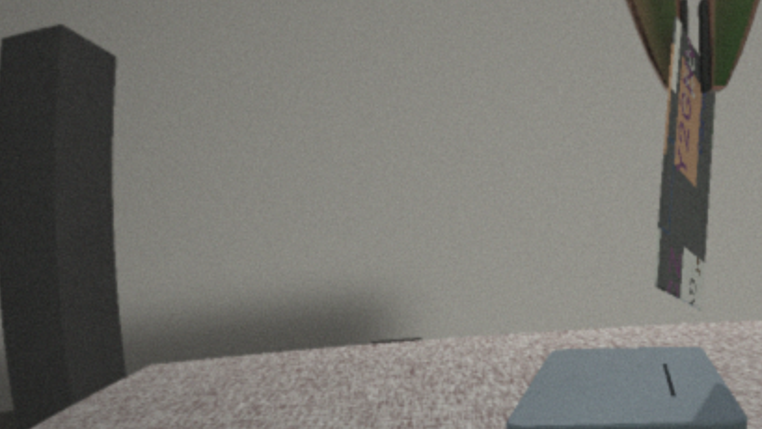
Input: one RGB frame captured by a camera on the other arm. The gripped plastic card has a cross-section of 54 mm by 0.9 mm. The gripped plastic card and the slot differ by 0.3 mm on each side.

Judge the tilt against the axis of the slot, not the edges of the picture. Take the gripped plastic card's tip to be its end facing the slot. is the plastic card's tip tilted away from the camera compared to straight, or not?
no

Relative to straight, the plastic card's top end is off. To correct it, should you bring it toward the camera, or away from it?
toward

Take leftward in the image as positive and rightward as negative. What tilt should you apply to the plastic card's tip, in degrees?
-4°

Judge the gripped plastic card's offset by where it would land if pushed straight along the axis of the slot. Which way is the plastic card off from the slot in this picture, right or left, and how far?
Right, 4.1 mm

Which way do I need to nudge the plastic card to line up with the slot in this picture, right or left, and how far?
Left, 4.1 mm
